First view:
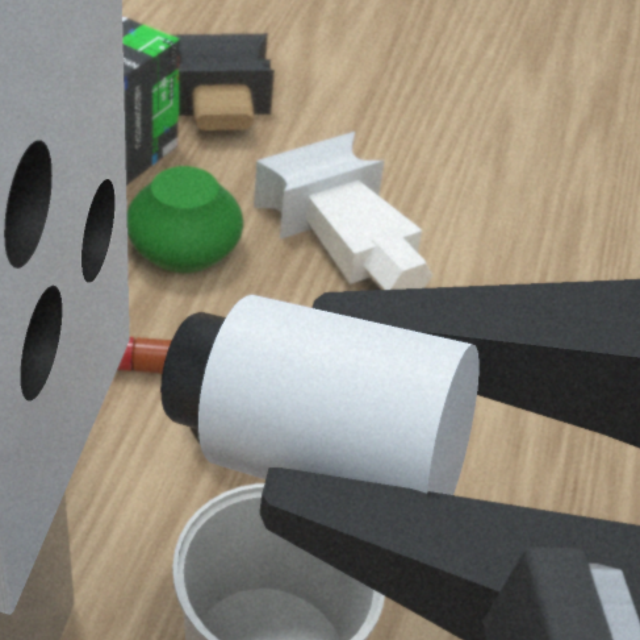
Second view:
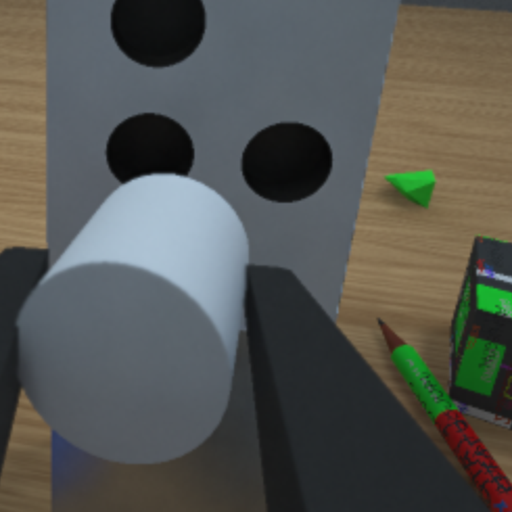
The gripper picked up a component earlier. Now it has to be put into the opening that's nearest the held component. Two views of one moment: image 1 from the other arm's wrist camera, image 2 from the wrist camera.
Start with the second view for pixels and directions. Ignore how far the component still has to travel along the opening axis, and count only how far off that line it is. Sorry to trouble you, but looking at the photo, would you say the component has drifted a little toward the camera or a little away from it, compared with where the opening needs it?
away
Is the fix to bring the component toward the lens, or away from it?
Toward the lens, 4.6 mm.
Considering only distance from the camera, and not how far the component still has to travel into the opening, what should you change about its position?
Move it closer to the camera
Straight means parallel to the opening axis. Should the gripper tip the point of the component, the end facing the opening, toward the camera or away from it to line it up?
Toward the camera
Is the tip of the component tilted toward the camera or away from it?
away
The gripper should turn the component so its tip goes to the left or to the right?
So the tip goes to the left.
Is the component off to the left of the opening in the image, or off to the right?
It's off to the right.
